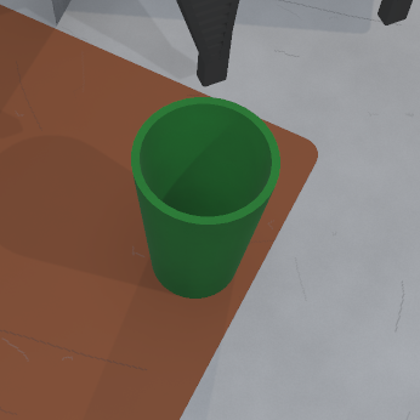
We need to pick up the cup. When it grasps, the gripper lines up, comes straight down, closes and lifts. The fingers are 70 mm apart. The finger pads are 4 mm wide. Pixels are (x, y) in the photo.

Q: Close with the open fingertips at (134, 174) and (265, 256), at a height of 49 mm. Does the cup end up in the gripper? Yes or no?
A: Yes
